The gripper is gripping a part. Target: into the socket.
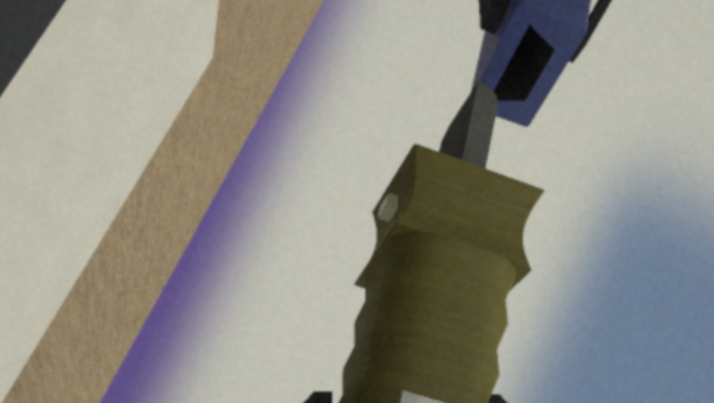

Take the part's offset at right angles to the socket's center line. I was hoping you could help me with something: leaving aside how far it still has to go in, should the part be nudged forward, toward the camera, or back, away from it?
forward
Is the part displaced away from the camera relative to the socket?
Yes
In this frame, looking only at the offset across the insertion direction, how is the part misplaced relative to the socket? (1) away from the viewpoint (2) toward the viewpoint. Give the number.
1
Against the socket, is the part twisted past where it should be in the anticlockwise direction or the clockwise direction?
clockwise
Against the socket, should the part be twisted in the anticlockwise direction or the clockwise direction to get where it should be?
anticlockwise
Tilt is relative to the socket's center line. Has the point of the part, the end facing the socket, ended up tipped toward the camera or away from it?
Toward the camera
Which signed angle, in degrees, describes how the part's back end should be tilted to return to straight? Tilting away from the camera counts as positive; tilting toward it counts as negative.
-5°
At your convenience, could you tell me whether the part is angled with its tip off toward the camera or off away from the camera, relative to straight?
Toward
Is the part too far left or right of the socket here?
left
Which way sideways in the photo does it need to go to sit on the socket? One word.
right
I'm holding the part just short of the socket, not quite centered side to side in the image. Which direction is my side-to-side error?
Leftward.
